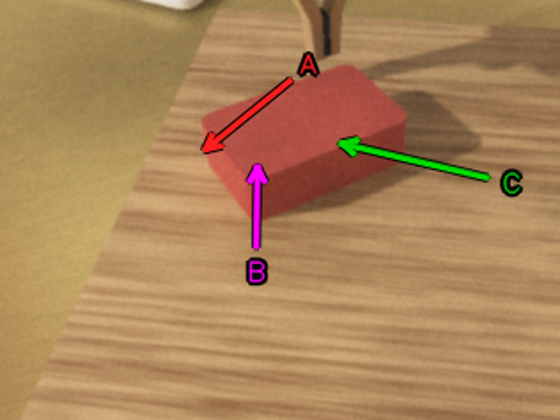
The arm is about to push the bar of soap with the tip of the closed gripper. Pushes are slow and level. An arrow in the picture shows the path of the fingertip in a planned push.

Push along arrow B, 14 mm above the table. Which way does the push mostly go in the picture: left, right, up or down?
up

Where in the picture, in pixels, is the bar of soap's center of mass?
(304, 138)

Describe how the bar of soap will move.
It slides, and turns clockwise by about 20° (seen from above).
